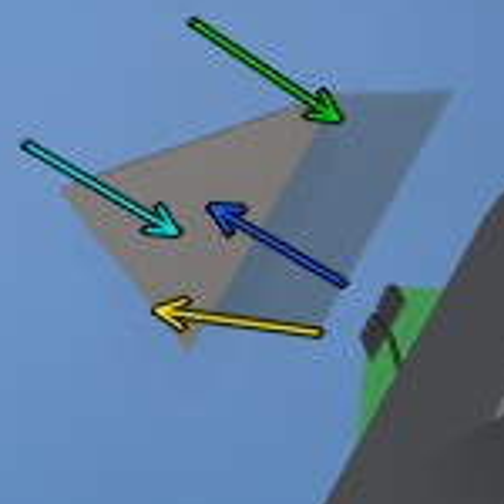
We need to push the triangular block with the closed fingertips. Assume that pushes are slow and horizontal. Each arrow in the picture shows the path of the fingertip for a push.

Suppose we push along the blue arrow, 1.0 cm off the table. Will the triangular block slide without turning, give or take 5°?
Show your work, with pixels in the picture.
The push goes from (342, 283) to (212, 207).
In the picture, it goes mostly left.
The center of mass is at (198, 204).
The push's line passes through the center of mass.
Pushing left, through the center of mass, slides it with almost no turn.
Answer: Yes.
